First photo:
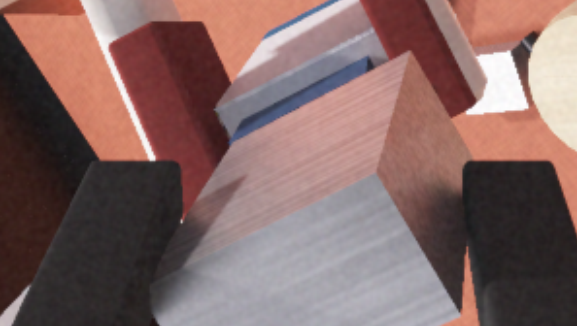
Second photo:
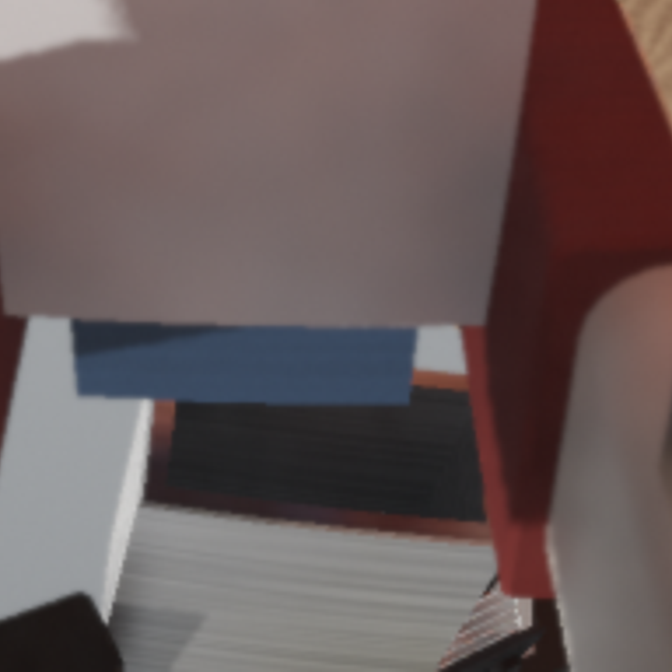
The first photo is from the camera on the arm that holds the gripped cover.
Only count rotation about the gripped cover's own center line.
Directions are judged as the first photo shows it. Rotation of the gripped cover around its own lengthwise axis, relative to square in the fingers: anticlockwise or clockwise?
anticlockwise
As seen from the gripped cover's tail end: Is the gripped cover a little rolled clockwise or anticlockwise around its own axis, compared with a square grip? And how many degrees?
30 deg anticlockwise
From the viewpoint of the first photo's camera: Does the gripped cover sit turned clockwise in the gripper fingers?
no
